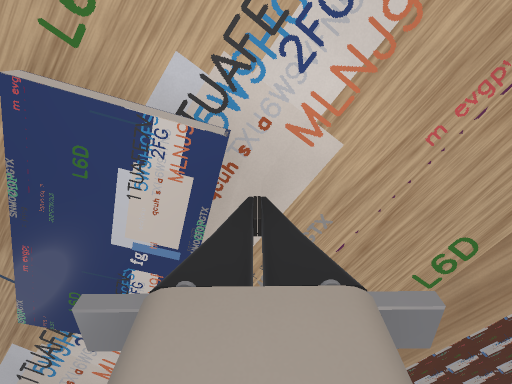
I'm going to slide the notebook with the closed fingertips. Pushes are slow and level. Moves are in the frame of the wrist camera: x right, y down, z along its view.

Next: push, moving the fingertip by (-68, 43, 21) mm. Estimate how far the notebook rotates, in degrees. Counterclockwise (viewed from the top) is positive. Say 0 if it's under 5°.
-20

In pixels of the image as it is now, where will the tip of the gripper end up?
(125, 285)

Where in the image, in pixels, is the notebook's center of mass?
(111, 237)
